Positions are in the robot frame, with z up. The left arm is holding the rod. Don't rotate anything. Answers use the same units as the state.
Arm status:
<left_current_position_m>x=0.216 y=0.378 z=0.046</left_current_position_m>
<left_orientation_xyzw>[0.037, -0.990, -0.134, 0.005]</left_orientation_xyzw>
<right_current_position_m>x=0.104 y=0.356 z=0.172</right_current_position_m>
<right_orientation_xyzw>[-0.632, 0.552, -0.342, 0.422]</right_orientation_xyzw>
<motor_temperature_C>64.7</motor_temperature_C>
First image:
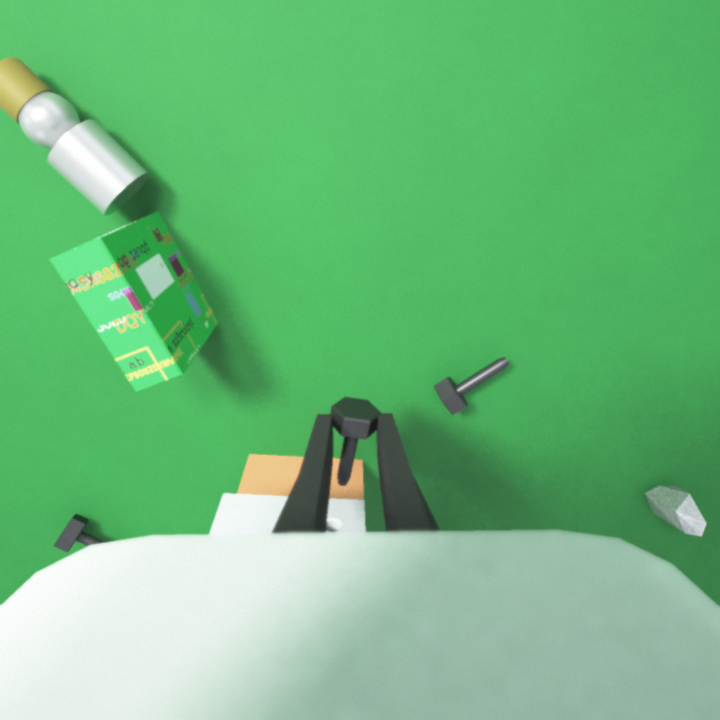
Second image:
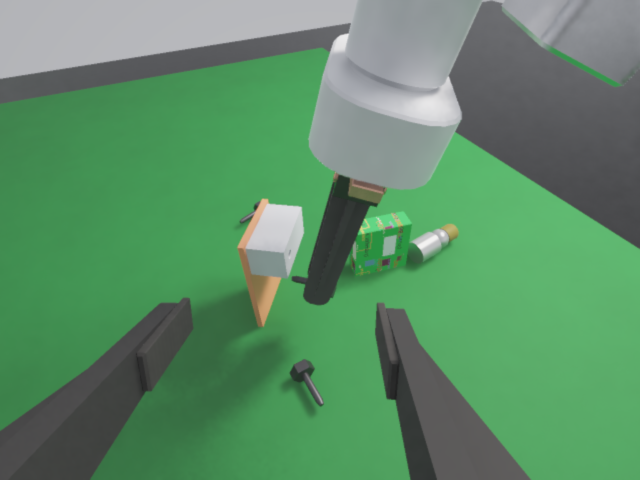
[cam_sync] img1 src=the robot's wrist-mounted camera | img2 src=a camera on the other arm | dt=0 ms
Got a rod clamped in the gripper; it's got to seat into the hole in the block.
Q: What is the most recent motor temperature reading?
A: 64.7 C
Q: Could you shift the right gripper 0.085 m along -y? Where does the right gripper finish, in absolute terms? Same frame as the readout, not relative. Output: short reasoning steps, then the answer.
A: Now at x=0.104 y=0.356 z=0.172
Move by x=0.000 y=-0.085 z=0.000
x: 0.104 + 0.000 = 0.104
y: 0.356 - 0.085 = 0.271
z: 0.172 + 0.000 = 0.172
Answer: x=0.104 y=0.271 z=0.172
